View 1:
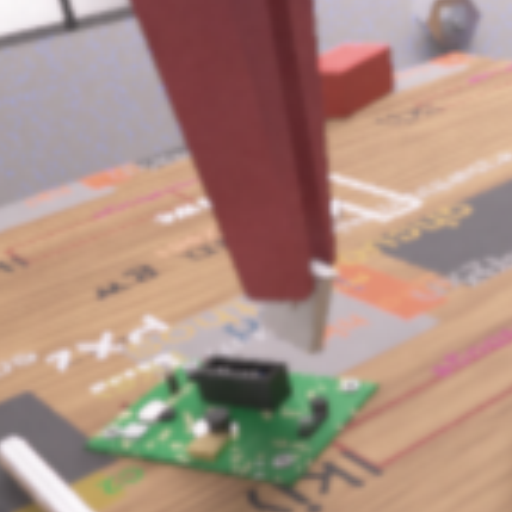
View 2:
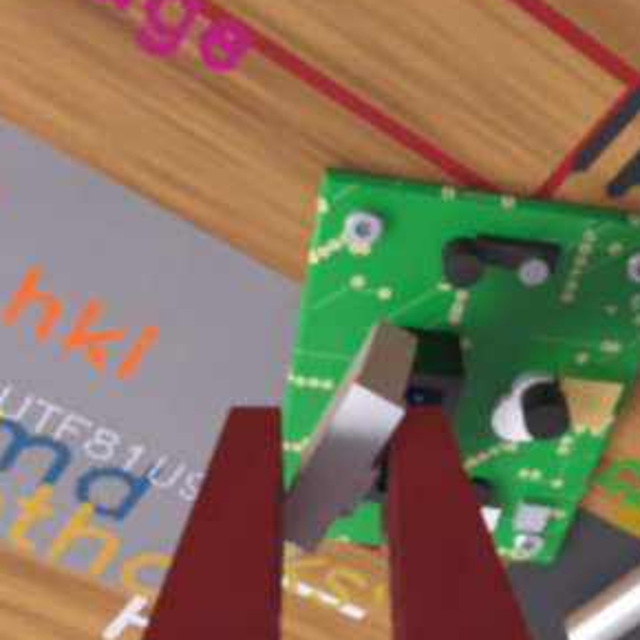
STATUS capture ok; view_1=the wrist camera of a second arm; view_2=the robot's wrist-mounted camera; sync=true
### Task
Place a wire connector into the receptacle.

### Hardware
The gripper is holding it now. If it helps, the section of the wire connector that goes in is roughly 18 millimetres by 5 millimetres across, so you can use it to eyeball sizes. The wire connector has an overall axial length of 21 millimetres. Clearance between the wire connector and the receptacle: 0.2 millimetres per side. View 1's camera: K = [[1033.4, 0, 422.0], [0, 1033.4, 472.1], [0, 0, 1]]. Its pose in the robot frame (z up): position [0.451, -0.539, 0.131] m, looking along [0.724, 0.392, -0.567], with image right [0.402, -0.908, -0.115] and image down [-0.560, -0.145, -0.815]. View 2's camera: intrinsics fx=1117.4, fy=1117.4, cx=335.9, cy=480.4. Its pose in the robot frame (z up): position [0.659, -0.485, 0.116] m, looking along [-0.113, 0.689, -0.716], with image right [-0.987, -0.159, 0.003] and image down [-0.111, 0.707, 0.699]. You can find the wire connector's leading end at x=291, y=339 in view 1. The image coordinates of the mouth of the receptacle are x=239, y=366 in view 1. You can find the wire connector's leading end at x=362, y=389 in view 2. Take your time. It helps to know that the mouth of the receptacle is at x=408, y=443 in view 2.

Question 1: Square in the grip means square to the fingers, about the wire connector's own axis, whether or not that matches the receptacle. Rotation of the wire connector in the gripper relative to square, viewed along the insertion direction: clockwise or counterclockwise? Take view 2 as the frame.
Clockwise
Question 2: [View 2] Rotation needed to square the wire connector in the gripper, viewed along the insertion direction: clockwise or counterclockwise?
Counterclockwise
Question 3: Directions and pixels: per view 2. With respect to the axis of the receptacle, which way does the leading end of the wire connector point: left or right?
right
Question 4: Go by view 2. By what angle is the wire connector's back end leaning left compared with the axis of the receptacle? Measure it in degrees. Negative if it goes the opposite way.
8
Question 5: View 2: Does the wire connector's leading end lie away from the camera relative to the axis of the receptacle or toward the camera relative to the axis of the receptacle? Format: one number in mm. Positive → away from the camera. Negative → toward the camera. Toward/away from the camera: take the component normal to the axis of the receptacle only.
-13
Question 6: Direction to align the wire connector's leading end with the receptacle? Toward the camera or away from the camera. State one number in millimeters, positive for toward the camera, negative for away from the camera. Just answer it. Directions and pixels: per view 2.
-13
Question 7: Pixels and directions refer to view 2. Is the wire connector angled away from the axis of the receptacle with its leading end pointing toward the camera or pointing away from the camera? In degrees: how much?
away, 16 deg
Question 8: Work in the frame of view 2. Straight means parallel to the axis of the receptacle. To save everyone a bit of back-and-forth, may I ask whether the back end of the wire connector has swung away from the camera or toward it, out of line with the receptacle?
Toward
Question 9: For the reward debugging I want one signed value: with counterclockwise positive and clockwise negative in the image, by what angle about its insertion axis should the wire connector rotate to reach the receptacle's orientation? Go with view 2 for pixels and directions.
17°
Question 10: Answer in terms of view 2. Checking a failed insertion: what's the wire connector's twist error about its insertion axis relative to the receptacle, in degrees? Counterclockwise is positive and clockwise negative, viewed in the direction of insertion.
-17°
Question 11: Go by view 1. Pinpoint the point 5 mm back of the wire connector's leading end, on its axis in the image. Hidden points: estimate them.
x=294, y=321
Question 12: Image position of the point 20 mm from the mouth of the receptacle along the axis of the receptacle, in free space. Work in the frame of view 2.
x=417, y=562
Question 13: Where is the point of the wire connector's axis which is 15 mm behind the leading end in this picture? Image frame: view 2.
x=341, y=447
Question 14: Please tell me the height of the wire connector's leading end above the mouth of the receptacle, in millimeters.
5 mm
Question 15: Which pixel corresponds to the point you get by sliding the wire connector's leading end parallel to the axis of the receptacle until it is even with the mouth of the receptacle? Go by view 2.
x=361, y=364
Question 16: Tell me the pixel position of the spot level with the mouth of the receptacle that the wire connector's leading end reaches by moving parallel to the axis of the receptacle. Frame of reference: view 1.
x=294, y=355
